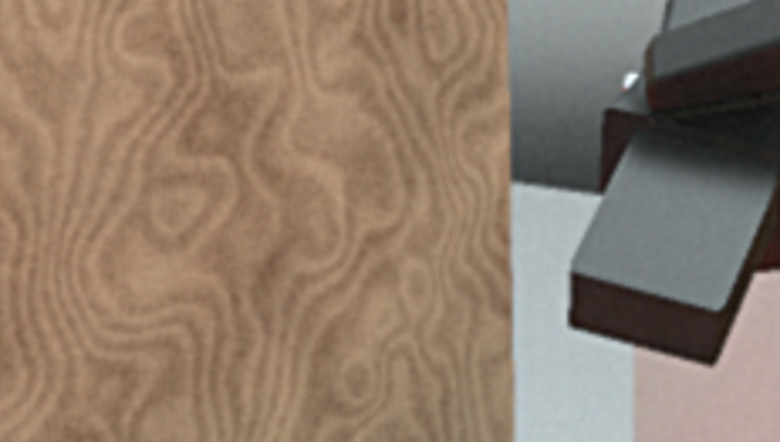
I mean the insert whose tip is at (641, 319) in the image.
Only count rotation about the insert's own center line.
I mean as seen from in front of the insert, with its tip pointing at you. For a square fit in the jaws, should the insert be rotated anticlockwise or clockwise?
Anticlockwise
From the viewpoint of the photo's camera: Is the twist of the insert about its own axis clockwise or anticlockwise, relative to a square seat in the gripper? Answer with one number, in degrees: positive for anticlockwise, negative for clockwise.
-15.3
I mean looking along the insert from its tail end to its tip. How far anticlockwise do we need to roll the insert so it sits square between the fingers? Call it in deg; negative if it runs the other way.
-15.3
